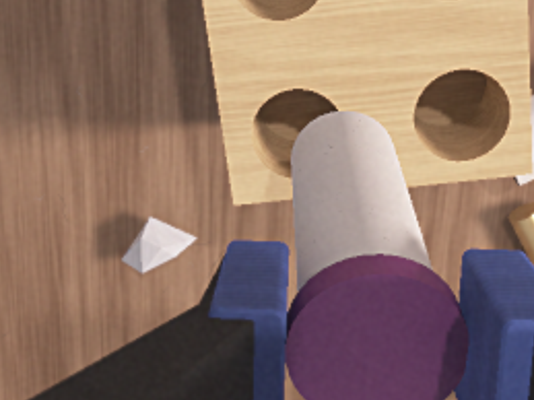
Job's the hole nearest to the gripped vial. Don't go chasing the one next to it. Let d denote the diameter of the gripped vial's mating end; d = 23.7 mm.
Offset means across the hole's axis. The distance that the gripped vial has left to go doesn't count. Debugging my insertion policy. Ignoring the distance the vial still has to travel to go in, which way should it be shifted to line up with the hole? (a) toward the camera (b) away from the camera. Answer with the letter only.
b
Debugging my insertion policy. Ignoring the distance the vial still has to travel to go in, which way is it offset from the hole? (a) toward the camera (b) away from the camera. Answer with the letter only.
a
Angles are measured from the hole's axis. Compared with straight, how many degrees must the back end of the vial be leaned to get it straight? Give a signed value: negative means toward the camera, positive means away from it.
-5°
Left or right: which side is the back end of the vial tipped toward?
Right
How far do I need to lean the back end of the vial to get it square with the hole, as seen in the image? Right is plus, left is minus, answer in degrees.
-2°
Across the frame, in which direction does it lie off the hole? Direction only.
right
